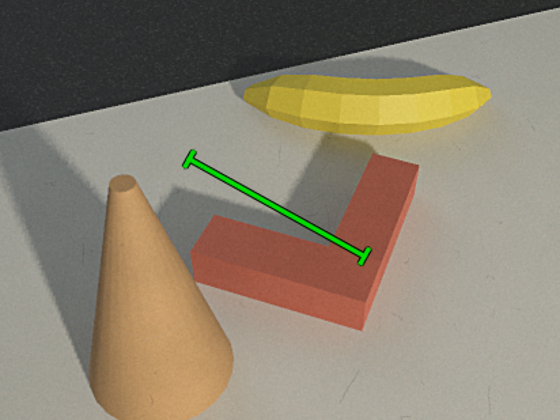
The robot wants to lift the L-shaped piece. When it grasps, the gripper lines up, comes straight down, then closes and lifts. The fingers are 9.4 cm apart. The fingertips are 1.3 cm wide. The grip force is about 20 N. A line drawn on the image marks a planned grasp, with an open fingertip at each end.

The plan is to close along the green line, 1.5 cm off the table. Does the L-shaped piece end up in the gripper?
No
